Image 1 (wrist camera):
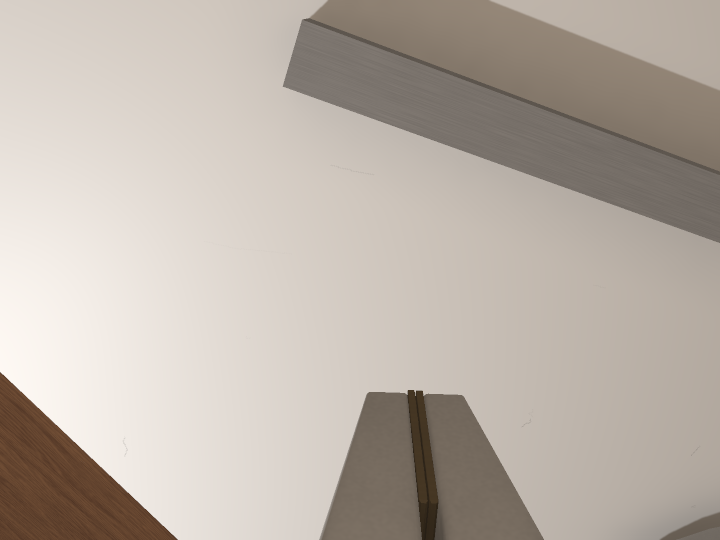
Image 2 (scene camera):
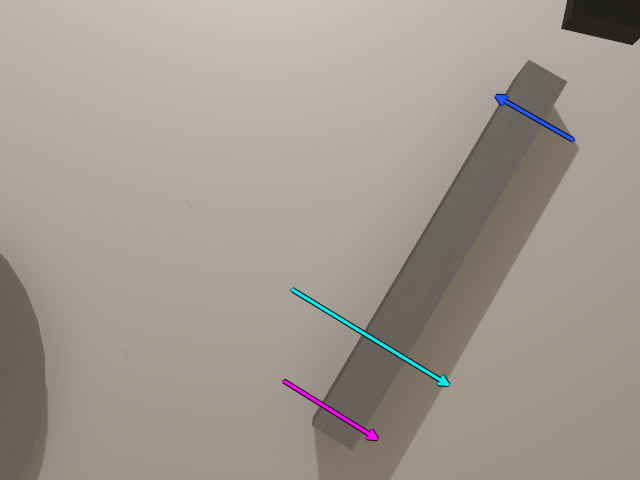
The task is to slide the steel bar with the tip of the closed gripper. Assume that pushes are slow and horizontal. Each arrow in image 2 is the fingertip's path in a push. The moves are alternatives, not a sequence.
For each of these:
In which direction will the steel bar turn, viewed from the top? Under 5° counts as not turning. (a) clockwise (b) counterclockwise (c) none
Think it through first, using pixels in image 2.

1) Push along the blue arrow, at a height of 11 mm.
Center of mass: (439, 251)
Path: (572, 139) to (497, 96)
Looking along the push, its line passes 97 mm right of the center of mass.
Pushing on the right turns it counterclockwise.
Answer: b

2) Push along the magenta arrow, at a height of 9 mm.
Center of mass: (439, 251)
Path: (284, 381) to (376, 438)
Looking along the push, its line passes 106 mm right of the center of mass.
Pushing on the right turns it counterclockwise.
Answer: b
